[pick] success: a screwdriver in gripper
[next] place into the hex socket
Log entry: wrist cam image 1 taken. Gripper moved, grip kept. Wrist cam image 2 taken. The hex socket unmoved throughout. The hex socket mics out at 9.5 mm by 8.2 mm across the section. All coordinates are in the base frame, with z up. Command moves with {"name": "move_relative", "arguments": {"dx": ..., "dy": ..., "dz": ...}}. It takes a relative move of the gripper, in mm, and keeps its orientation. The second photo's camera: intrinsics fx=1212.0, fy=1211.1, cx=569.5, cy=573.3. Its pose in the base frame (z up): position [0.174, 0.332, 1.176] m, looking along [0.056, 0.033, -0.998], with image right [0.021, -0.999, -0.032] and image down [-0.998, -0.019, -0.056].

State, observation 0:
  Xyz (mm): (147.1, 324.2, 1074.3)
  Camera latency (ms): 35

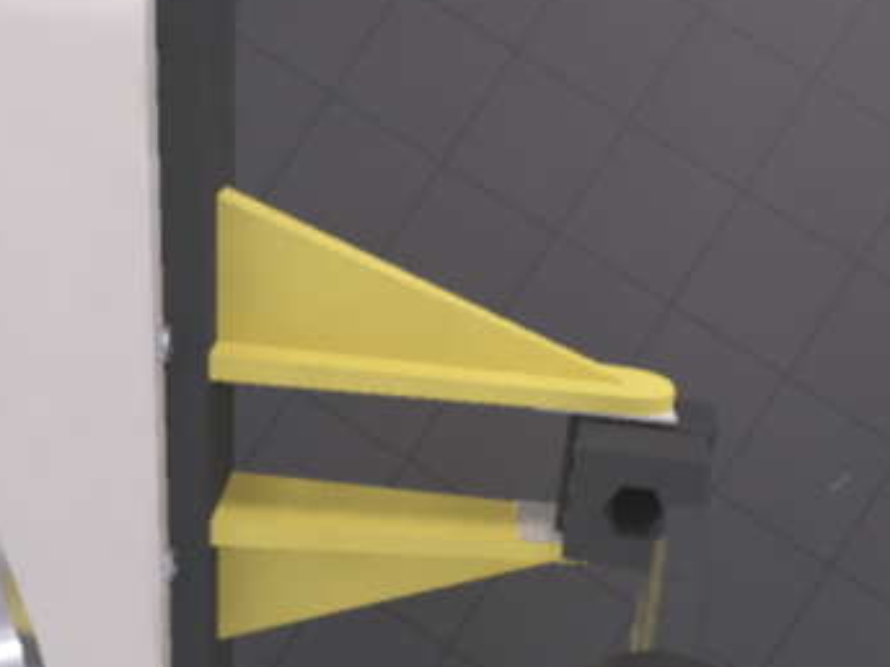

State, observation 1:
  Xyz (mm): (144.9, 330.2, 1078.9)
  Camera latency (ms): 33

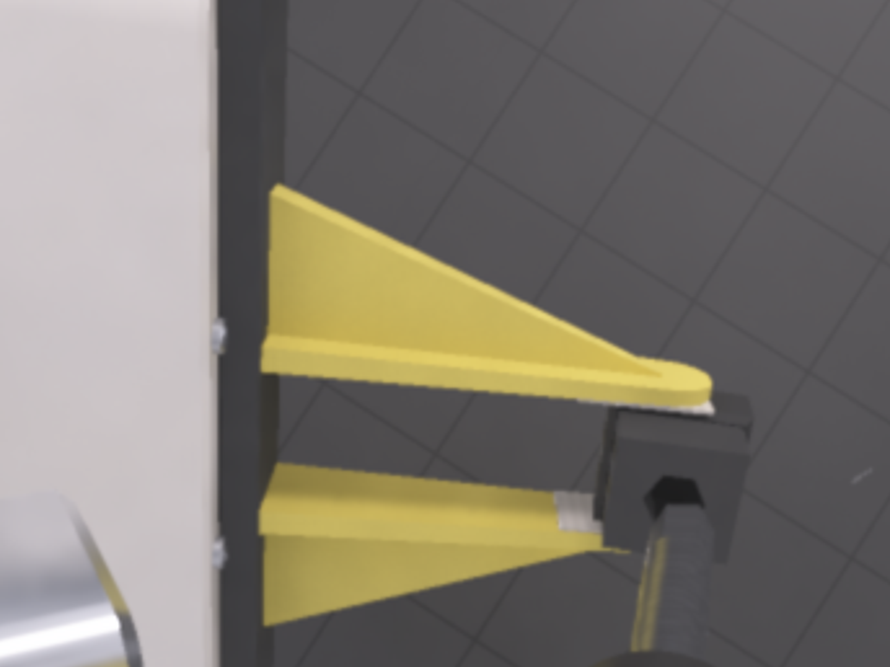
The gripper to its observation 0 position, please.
{"name": "move_relative", "arguments": {"dx": 2.2, "dy": -6.0, "dz": -4.6}}

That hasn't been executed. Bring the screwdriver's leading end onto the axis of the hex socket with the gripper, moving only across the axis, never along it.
{"name": "move_relative", "arguments": {"dx": -3.1, "dy": 0.4, "dz": -1.8}}

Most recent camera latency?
33 ms
